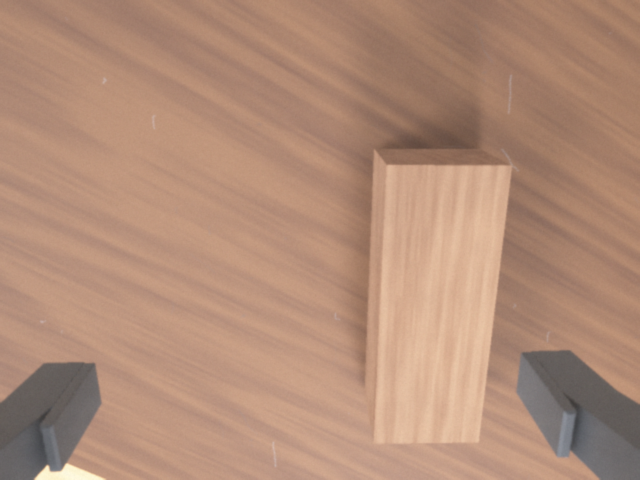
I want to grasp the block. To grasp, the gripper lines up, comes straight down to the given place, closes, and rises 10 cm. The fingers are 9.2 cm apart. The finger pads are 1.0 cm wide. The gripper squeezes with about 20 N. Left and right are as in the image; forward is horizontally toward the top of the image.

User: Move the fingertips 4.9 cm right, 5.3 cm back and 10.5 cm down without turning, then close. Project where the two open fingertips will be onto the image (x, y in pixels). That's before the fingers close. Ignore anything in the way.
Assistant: [315, 350] and [525, 345]

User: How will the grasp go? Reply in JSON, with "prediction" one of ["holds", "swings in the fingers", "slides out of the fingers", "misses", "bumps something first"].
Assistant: {"prediction": "holds"}
